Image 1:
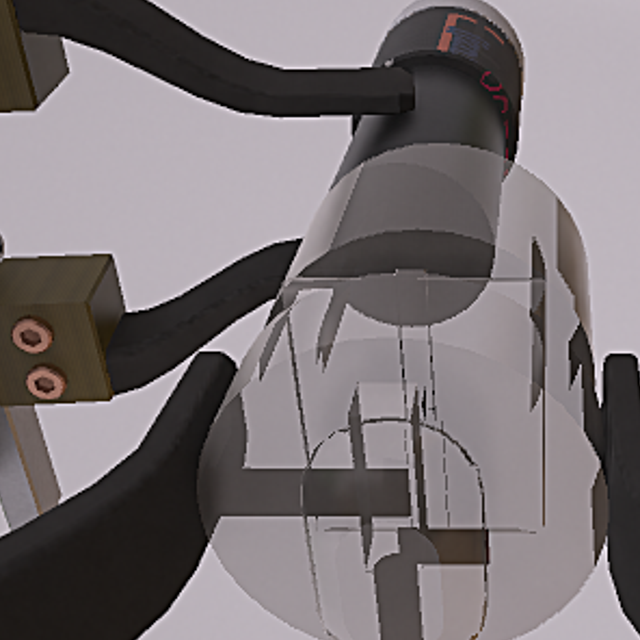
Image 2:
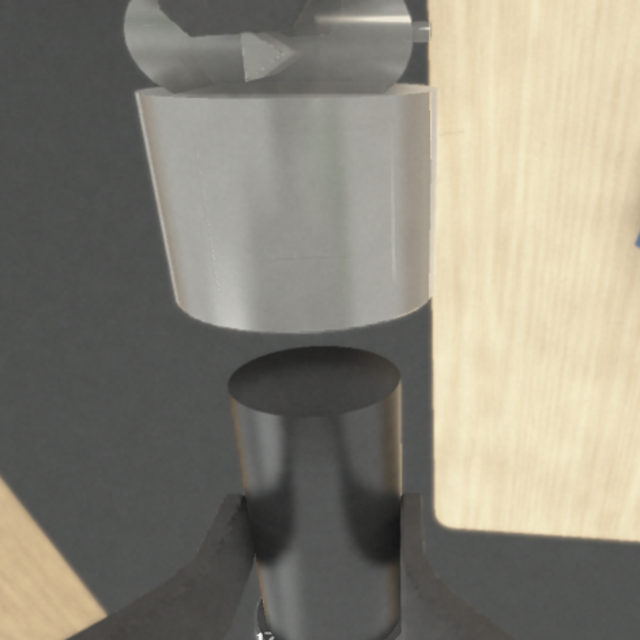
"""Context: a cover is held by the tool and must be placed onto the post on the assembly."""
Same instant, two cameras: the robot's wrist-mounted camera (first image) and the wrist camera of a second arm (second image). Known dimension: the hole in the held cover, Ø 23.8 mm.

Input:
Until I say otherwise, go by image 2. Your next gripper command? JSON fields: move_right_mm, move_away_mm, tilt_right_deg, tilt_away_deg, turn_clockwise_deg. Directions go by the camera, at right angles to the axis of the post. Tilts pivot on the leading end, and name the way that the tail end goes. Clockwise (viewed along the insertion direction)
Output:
{"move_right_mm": -0.1, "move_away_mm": -6.2, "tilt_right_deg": 0, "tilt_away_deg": 0, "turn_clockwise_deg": 0}
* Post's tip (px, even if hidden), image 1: [405, 248]
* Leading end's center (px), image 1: [446, 279]
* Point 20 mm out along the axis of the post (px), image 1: [384, 326]
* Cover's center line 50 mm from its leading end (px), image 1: [395, 567]
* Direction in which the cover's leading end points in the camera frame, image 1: [0.00, -0.54, 0.84]
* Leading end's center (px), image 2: [308, 288]
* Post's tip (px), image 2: [315, 377]
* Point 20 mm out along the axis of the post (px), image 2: [301, 220]
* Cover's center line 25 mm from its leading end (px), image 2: [289, 68]
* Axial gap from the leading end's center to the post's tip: 10 mm
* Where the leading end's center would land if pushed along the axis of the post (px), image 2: [314, 359]
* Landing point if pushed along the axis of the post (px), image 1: [453, 242]
